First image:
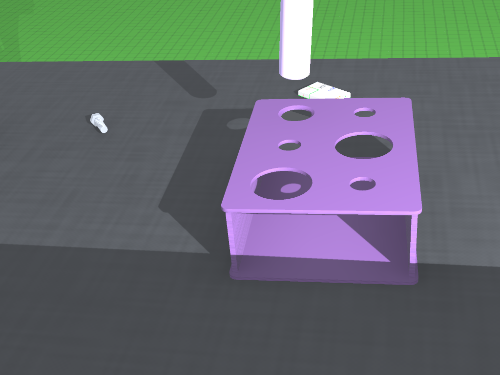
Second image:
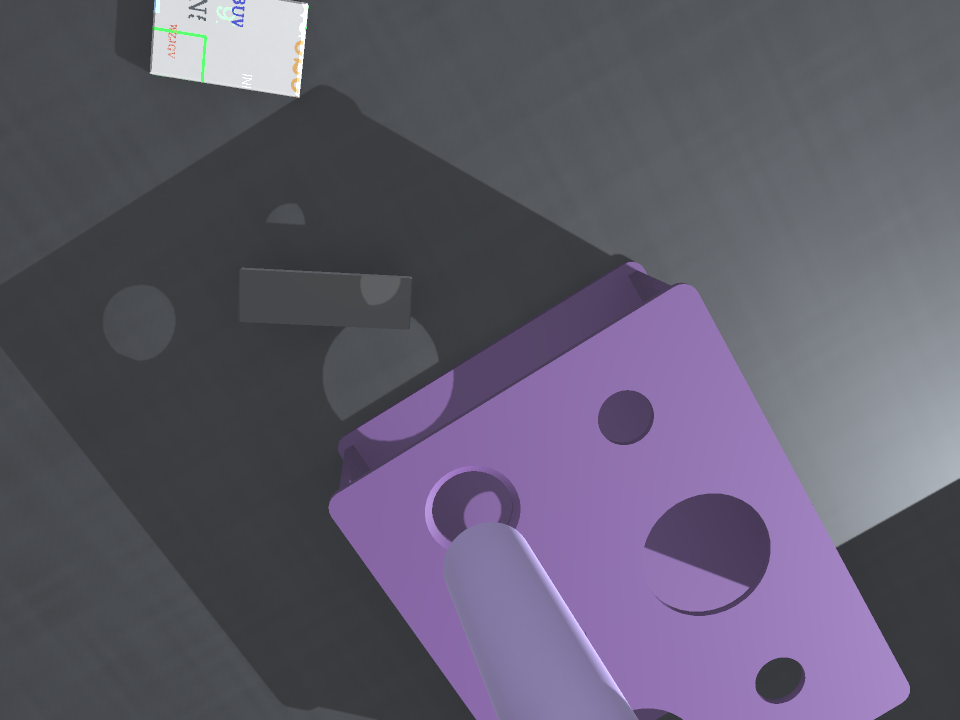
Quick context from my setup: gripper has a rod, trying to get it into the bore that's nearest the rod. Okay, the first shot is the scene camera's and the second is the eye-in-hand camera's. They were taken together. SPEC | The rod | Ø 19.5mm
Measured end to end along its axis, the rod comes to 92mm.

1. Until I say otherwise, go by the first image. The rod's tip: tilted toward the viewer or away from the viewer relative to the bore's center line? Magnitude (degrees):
Away, 4 deg
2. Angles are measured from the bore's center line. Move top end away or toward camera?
away
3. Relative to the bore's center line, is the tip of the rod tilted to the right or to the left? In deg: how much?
Left, 5 deg
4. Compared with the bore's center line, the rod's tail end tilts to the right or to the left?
Right
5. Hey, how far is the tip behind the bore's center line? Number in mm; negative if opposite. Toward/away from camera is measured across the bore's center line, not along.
0
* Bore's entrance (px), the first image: (296, 113)
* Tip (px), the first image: (294, 73)
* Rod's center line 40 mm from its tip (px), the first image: (296, 13)
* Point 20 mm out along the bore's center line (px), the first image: (294, 84)
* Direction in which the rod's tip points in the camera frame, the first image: [0.00, 0.81, 0.58]
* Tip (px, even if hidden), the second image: (486, 562)
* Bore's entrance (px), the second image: (472, 511)
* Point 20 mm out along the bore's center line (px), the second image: (481, 546)
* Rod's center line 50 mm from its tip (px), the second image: (555, 700)
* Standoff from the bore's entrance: 28 mm
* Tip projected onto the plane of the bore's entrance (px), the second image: (473, 512)
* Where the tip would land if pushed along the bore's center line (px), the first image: (296, 113)
